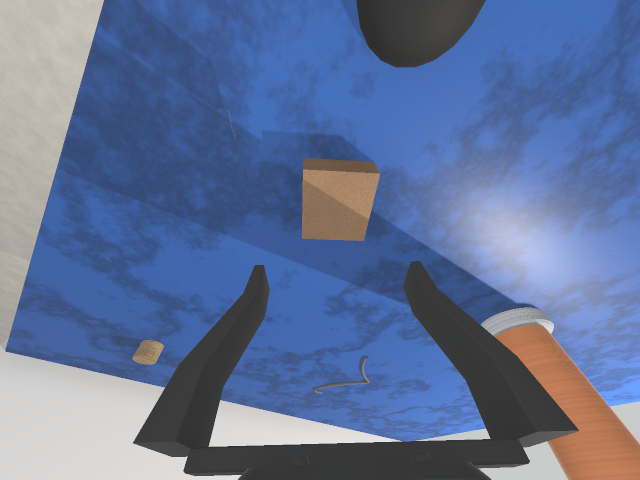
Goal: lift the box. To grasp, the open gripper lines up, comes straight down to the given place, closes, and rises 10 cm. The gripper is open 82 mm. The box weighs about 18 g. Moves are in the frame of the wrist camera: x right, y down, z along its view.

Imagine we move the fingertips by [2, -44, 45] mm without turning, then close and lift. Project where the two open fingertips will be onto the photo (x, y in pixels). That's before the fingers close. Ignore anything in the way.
[282, 212] and [387, 210]

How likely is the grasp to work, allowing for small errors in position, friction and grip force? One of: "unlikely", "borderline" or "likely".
unlikely

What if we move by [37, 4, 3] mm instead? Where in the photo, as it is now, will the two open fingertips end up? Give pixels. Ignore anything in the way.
[329, 283] and [465, 280]

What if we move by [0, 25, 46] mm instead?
[280, 299] and [384, 297]

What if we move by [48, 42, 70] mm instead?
[338, 311] and [430, 309]

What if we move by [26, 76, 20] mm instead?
[313, 385] and [434, 382]
